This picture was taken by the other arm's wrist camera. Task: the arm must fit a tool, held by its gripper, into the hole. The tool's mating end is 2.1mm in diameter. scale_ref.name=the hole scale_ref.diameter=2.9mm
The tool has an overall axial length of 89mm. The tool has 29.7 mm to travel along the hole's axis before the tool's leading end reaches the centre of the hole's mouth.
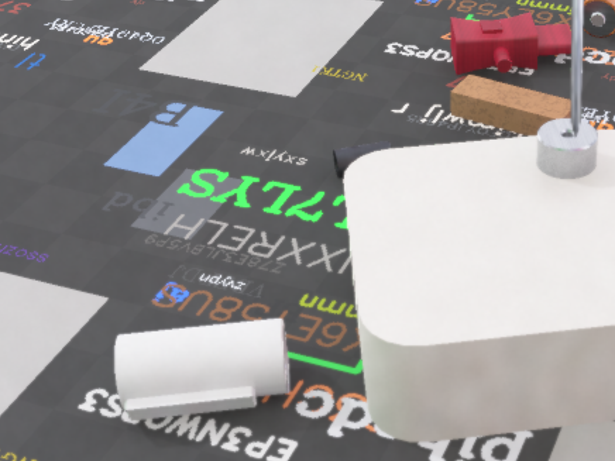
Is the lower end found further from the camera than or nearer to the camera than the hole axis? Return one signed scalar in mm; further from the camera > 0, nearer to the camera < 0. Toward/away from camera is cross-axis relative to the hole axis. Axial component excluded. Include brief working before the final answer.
Lower end at (575, 137), hole at (567, 133)
Gap along the axis ≈ 29.7 mm
Pushed straight in, it lands at (568, 260)
Its miss has a component of 126.2 px nearer to the camera
Scale that way ≈ 2.57 px/mm
Offset = 126.2 / 2.57 = 49.1 mm
So: -49.1
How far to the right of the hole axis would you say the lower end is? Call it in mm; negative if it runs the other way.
1.7
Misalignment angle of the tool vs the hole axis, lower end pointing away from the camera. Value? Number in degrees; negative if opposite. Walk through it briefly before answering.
If it were straight, the tool would be seen about 58° from end-on
It's seen about 78° from end-on
Its tail end leans 78 - 58 = 20° further from the camera, so its lower end points nearer to the camera
So: -20
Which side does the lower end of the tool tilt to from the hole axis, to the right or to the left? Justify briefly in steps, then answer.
Lower end at (575, 137)
20 mm back along its center line: (577, 30)
If it were straight, that would be at (581, 41)
The difference has a component of 4.5 px to the left
At about 5.56 px/mm, that's 4.5 / 5.56 = 0.8 mm
Its tail end leans asin(0.8 / 20) = 2° that way, so its lower end points to the right
So: Right
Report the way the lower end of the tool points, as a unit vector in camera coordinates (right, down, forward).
[0.02, 0.95, 0.32]
